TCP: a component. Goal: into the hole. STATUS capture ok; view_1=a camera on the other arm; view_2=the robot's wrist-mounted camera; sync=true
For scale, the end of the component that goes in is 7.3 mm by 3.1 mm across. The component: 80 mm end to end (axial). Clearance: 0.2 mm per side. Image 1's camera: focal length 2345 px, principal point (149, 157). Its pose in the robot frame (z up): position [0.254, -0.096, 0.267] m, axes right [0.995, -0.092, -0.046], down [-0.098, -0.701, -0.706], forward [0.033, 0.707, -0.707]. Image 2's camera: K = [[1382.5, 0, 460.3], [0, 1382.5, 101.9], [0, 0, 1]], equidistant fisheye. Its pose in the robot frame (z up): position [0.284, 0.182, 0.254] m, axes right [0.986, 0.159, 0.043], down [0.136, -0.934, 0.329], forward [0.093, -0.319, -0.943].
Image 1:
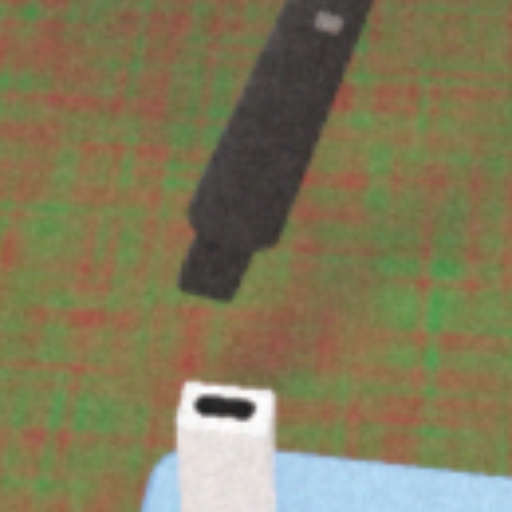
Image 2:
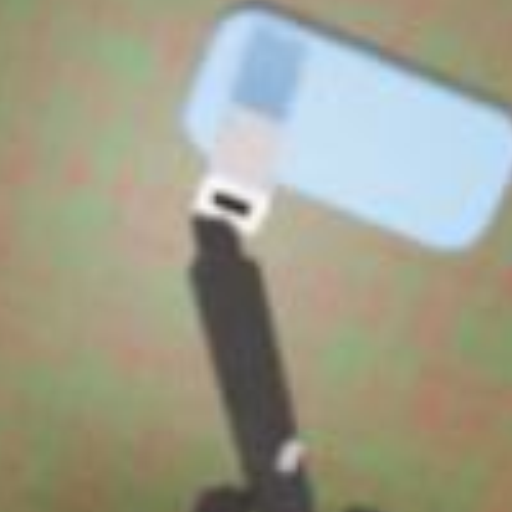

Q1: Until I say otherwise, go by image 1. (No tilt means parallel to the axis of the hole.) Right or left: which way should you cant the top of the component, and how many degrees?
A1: Left, 16 degrees
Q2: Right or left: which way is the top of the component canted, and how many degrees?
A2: Right, 16 degrees
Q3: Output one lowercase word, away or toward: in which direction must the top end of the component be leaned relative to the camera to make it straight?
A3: away
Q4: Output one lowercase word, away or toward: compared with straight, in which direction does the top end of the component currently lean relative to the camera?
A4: toward
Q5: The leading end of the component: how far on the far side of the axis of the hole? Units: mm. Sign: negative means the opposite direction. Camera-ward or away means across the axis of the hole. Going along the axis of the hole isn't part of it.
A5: 4.2
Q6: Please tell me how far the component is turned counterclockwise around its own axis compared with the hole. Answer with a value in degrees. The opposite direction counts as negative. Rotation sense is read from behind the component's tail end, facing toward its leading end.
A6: 4
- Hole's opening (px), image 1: (225, 407)
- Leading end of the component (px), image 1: (205, 287)
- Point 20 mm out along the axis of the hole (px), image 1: (221, 299)
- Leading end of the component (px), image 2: (212, 222)
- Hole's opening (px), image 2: (231, 204)
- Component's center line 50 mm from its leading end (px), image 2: (265, 435)
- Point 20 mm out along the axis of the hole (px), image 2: (217, 255)
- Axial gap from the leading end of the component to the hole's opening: 17.5 mm
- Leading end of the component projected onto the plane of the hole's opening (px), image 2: (225, 179)
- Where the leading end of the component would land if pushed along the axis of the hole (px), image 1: (209, 381)
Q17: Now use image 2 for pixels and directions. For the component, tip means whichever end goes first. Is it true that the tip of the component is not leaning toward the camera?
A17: No
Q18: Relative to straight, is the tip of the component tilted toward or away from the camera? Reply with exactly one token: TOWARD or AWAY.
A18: TOWARD
